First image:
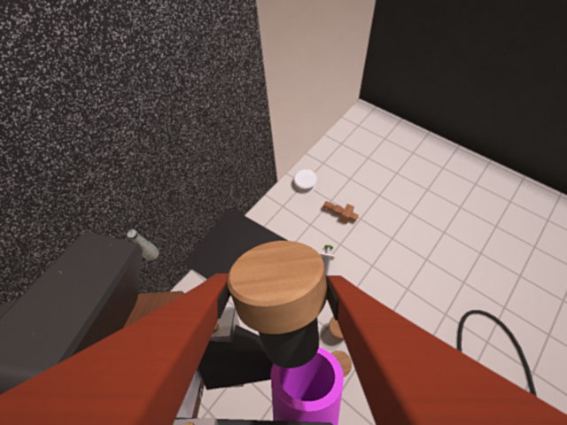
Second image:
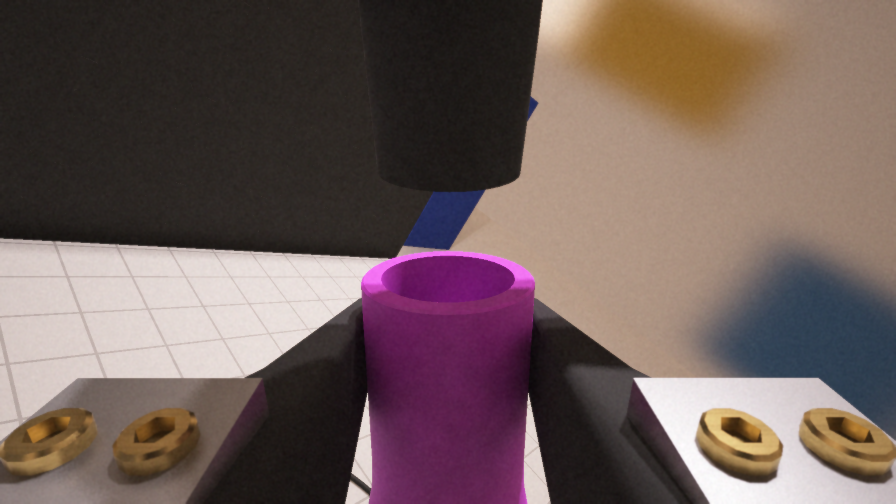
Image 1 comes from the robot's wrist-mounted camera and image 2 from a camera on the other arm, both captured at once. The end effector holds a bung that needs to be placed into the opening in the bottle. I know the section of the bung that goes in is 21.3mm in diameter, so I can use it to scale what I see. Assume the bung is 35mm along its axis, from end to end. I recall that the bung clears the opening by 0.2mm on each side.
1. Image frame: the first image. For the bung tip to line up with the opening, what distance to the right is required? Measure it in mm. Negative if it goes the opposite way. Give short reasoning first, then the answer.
Tip at (292, 343), opening at (306, 373)
Gap along the axis ≈ 17.7 mm
Pushed straight in, it lands at (292, 374)
Its miss has a component of 14.6 px to the left
Scale that way ≈ 2.6 px/mm
Offset = 14.6 / 2.6 = 5.6 mm
=> 5.6

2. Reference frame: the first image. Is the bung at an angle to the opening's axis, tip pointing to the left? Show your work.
Tip at (292, 343)
30 mm back along its center line: (277, 280)
If it were straight, that would be at (292, 278)
The difference has a component of 14.6 px to the left
At about 3.19 px/mm, that's 14.6 / 3.19 = 4.6 mm
Its rear end leans asin(4.6 / 30) = 9° that way, so its tip points to the right
=> No

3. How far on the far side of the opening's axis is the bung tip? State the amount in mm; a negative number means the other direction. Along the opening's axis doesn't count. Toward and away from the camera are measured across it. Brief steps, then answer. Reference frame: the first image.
The first image: tip at (292, 343), opening at (306, 373)
The second image: tip at (449, 170), opening at (448, 275)
Let g be the gap along the axis, d the offset away from the first image's camera, and s the offset to the right in the first image
s ≈ -5.6 mm
In the first image it looks 9.5 mm out along the axis: 0.57 g + 0.82 d + 0.03 s = 9.5
In the second image it looks 14.7 mm out along the axis: 0.94 g + 0.02 d + 0.35 s = 14.7
Solving: g = 17.7 mm, d = -0.5 mm
=> -0.5

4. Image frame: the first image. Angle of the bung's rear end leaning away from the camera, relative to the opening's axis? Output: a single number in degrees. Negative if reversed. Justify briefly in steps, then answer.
If it were straight, the bung would be seen about 39° from end-on
It's seen about 39° from end-on
Its rear end leans 39 - 39 = 0°
=> 0
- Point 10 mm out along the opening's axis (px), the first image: (307, 357)
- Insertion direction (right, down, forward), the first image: [0.01, 0.86, 0.50]
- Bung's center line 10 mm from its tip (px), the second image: (449, 94)
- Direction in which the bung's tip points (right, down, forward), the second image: [-0.01, 0.90, 0.44]
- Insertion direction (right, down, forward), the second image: [0.00, 0.96, 0.30]
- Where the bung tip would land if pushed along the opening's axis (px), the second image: (449, 288)

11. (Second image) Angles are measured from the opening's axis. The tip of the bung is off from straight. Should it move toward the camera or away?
toward

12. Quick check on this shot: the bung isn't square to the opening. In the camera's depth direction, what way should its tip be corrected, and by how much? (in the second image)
Toward the camera, 9°
